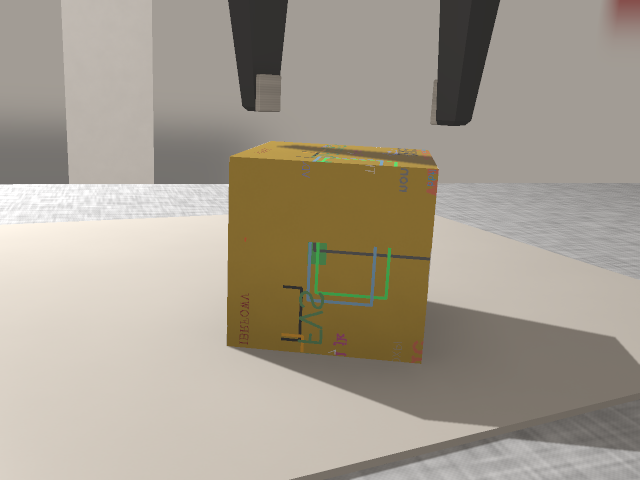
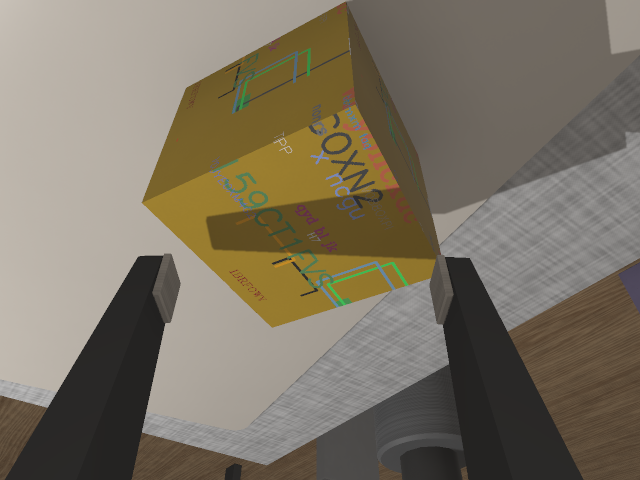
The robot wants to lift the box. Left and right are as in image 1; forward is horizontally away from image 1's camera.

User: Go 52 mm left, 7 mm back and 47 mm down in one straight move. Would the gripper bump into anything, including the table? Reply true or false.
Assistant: true
